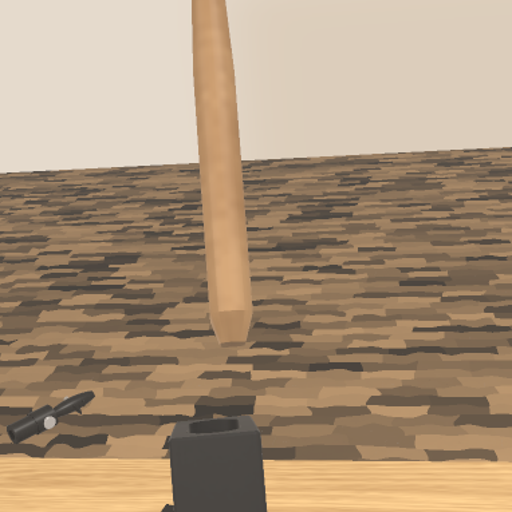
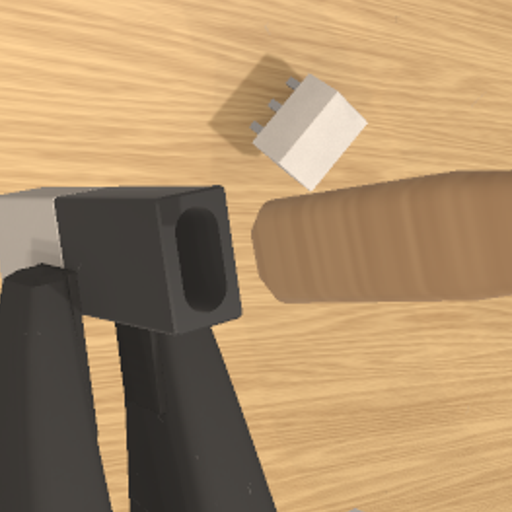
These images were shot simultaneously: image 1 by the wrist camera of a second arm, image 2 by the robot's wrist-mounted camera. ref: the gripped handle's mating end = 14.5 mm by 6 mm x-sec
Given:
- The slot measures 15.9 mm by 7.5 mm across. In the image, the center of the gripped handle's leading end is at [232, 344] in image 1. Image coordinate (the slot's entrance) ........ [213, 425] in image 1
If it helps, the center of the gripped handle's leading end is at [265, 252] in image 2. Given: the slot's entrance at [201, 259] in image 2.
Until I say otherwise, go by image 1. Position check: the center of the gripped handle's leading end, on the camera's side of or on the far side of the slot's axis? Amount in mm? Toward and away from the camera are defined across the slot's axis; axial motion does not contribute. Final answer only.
0.9 mm to the far side

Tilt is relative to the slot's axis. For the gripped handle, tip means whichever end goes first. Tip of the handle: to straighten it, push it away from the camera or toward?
Away

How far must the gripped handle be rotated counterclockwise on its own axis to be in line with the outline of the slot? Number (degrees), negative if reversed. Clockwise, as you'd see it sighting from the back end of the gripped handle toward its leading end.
0.3

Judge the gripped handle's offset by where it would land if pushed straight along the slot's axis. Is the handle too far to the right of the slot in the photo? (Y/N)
Y

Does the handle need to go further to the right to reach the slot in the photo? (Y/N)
N
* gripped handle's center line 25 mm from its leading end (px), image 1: [220, 178]
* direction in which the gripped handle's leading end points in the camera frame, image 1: [0.08, 0.99, -0.12]
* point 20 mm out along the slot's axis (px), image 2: [280, 267]
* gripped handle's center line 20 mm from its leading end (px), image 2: [355, 244]
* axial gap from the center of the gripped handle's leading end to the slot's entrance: 11.4 mm
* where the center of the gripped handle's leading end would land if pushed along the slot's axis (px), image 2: [221, 249]
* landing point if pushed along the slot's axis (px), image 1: [239, 422]
